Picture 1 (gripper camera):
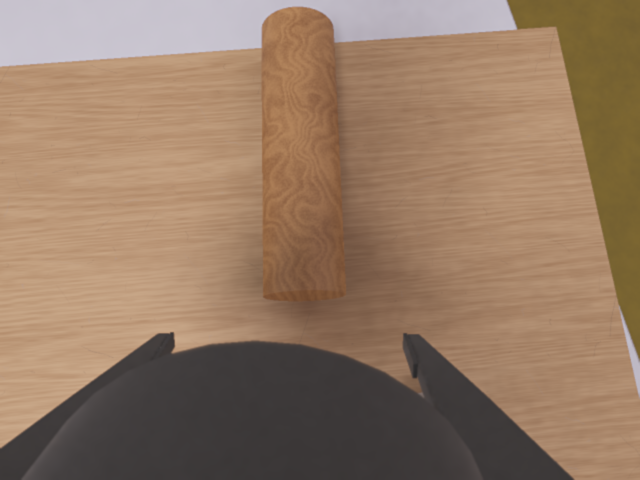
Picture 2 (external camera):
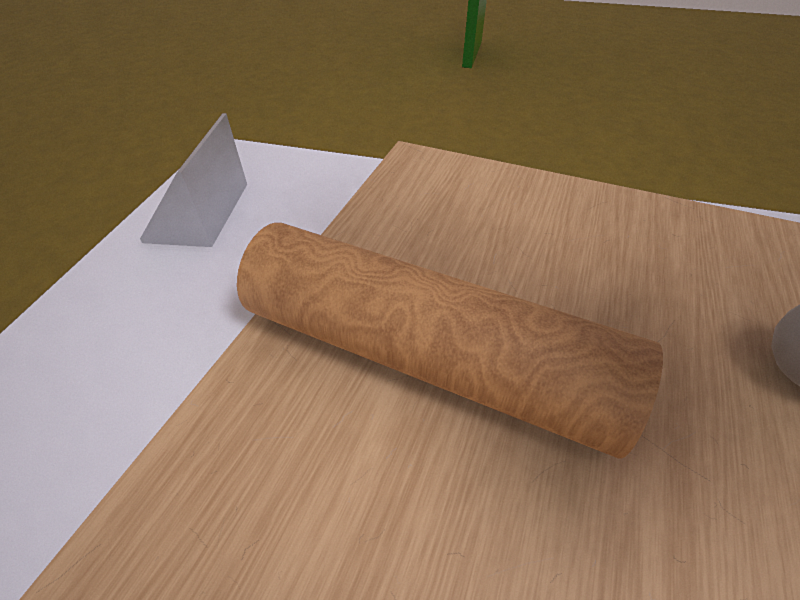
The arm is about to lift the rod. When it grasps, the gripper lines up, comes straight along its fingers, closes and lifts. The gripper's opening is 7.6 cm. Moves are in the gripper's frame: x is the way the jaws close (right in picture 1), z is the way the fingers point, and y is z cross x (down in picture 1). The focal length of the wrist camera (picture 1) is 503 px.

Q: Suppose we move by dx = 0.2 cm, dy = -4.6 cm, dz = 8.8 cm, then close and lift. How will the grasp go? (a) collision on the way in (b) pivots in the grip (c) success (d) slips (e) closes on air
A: e
